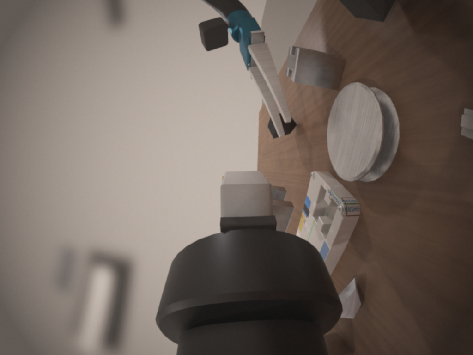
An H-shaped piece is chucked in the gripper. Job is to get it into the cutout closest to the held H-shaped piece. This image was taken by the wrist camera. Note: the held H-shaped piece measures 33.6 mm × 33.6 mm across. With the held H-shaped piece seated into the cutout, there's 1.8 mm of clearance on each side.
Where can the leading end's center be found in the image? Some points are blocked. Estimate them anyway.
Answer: [284, 212]

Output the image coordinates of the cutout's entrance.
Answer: [323, 211]

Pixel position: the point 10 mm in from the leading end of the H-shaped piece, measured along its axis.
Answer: [274, 211]

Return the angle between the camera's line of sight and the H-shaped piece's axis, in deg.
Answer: 70°

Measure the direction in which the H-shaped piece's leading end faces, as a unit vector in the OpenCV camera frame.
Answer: [0.99, 0.14, 0.08]

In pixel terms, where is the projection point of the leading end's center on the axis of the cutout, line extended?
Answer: [284, 212]

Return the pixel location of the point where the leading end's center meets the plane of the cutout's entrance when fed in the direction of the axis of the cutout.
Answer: [323, 212]

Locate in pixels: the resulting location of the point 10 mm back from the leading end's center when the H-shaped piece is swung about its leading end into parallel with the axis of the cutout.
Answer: [273, 212]

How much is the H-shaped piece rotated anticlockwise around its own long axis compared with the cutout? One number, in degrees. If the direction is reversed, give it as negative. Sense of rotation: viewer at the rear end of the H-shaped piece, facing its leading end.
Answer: 0

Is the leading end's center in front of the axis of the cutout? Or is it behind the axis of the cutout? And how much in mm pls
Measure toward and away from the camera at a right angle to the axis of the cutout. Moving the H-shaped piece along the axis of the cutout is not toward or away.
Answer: in front, 0.2 mm

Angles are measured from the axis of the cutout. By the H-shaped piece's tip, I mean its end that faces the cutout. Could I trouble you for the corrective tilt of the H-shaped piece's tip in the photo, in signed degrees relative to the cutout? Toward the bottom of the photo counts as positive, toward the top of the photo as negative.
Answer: -5°

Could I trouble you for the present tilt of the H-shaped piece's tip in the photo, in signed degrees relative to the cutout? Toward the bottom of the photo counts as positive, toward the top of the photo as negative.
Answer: +5°

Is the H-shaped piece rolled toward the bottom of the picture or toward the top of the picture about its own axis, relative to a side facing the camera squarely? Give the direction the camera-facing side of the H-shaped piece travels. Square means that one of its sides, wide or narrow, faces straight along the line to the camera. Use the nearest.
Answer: down

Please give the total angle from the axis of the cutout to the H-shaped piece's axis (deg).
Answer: 6°
